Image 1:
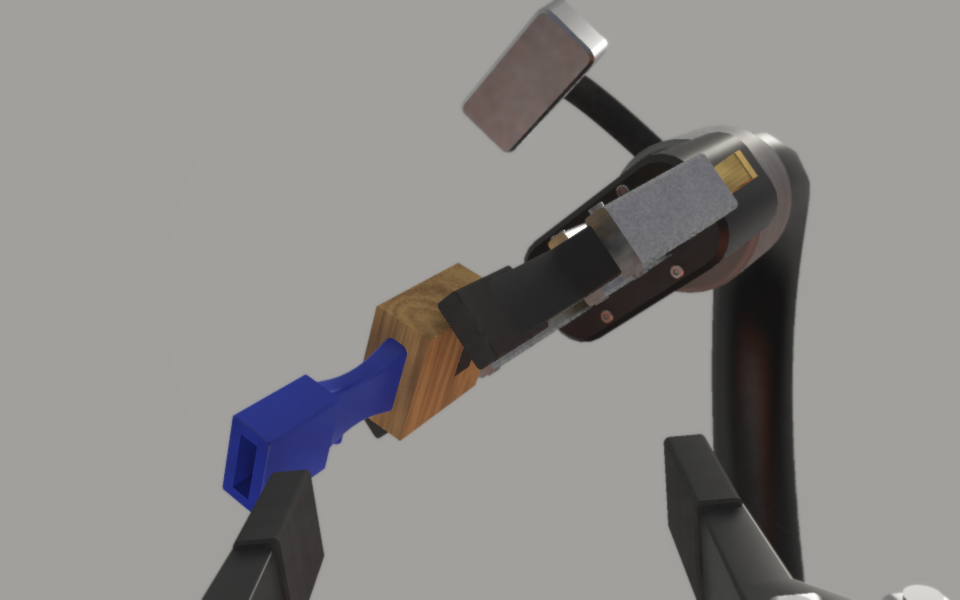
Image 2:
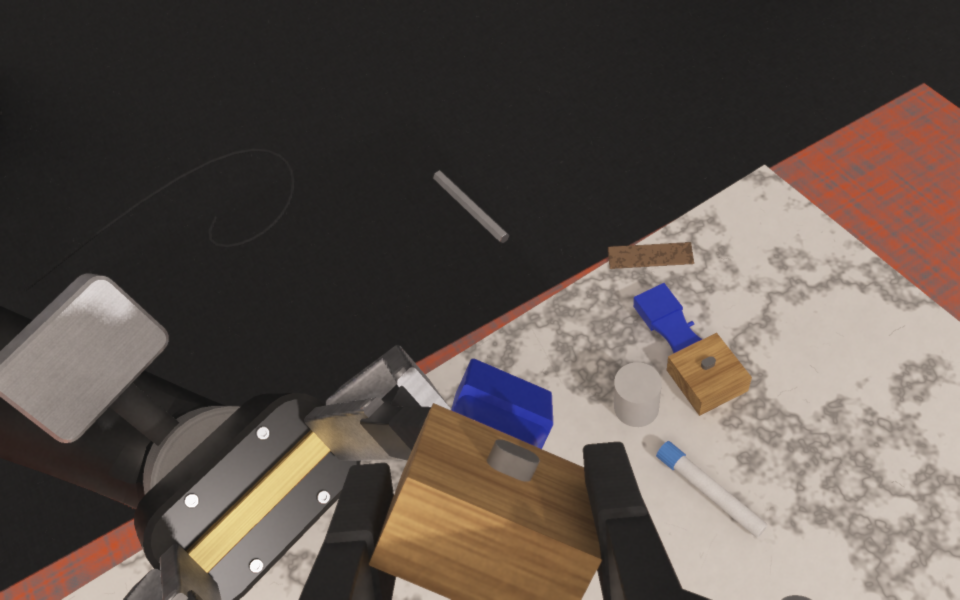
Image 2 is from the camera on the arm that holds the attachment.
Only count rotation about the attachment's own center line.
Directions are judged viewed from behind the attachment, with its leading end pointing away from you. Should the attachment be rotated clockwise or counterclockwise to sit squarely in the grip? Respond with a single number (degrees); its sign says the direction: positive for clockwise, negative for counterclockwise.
-29
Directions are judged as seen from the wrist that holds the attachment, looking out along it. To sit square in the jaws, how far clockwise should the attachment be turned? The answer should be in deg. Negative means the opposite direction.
-29
